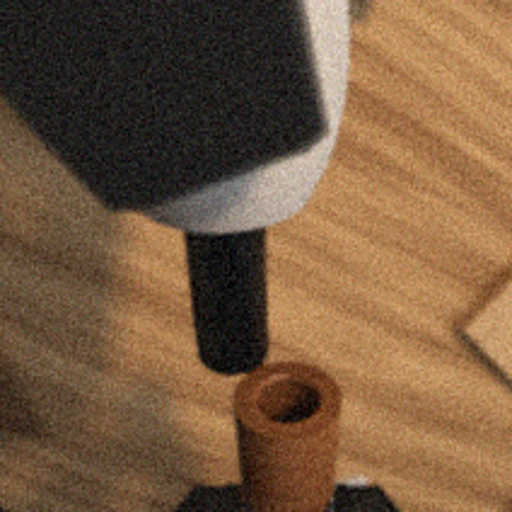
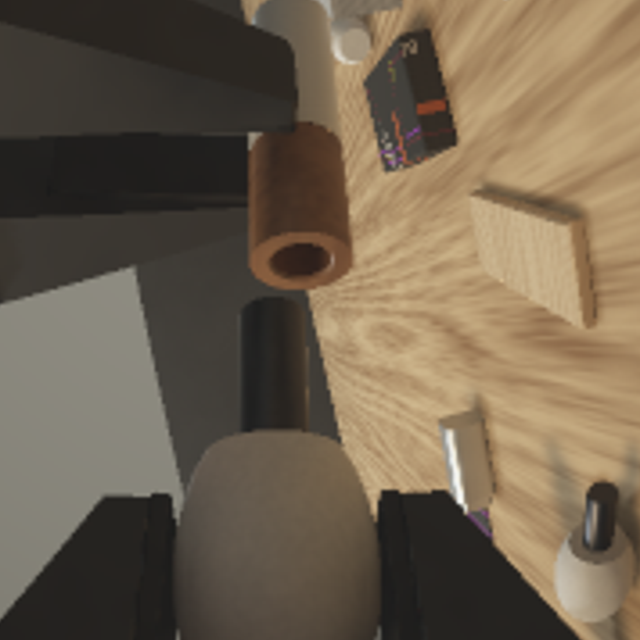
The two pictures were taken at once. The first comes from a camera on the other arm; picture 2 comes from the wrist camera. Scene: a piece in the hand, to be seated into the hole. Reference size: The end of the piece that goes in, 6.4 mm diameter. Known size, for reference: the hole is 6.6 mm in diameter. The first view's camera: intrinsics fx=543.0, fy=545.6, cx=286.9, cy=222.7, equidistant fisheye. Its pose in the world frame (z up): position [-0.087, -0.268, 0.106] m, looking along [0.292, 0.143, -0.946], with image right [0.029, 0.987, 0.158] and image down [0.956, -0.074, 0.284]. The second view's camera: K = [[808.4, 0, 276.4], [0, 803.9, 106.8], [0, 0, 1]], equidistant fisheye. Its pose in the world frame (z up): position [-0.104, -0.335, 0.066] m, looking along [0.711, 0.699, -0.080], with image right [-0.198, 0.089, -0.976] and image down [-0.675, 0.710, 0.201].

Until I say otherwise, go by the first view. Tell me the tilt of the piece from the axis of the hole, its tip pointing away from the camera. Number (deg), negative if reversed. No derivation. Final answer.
0
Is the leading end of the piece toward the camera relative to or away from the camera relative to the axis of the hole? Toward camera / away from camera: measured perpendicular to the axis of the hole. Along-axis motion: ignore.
toward
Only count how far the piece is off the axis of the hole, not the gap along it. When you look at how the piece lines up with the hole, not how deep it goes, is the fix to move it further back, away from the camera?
Yes
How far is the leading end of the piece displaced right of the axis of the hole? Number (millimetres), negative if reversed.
-5.0
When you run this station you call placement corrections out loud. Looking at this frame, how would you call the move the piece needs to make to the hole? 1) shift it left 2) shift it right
2
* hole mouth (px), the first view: (287, 397)
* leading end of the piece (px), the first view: (233, 352)
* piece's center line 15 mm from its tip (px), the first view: (222, 196)
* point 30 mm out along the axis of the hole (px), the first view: (287, 109)
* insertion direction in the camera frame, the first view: [0.00, 0.89, 0.46]
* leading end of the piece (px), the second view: (272, 312)
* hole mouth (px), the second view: (301, 262)
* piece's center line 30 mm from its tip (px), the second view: (277, 617)
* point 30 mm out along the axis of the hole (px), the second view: (312, 526)
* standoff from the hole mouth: 9.4 mm
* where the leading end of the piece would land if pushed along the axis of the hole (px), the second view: (271, 236)
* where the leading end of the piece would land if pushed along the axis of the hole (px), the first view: (239, 423)
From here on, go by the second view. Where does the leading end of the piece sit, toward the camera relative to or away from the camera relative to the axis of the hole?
toward
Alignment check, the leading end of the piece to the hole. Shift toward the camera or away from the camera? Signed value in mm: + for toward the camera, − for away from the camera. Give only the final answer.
-5.1
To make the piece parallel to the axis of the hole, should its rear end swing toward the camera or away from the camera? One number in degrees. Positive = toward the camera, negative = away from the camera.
0
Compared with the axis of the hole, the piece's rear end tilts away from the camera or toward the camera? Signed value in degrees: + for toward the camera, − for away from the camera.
0
